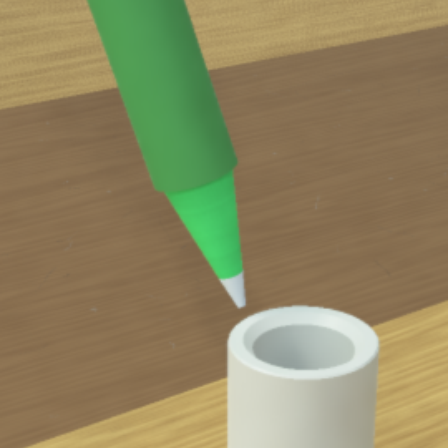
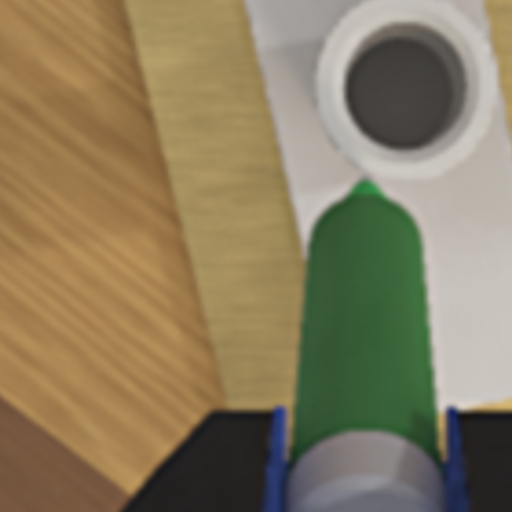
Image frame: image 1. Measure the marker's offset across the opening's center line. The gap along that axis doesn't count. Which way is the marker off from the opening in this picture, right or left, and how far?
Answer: Left, 13 mm
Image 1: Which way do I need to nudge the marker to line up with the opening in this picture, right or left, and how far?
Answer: Right, 13 mm
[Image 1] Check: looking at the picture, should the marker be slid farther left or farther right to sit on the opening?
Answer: Farther right
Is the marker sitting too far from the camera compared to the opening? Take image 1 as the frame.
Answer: Yes
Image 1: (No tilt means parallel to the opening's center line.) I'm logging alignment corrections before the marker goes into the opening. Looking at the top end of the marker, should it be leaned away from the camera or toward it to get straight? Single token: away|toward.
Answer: toward
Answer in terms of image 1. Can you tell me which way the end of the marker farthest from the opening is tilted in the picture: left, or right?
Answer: Left
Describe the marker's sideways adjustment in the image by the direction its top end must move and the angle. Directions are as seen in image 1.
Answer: Right, 18°
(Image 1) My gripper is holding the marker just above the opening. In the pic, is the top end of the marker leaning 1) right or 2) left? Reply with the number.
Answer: 2
